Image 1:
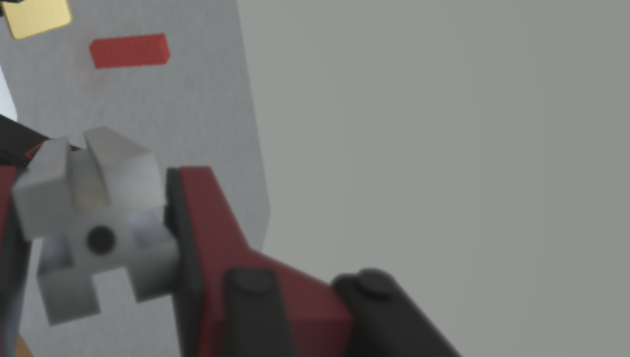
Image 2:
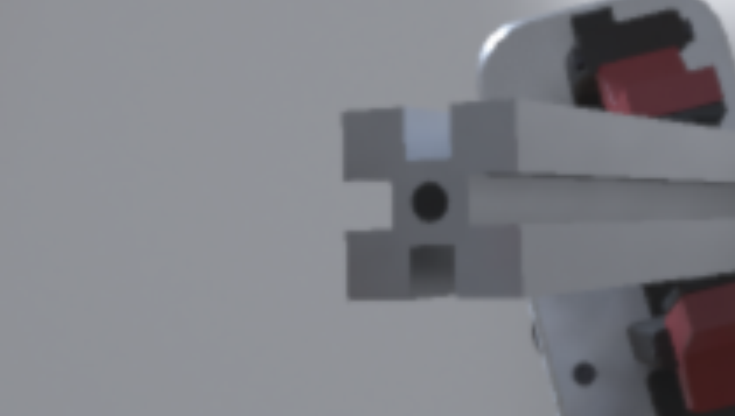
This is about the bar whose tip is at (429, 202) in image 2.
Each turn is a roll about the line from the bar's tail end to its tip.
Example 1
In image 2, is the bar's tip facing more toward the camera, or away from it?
toward
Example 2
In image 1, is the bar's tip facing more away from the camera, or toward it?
away
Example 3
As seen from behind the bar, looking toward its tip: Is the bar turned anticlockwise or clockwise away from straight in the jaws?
anticlockwise
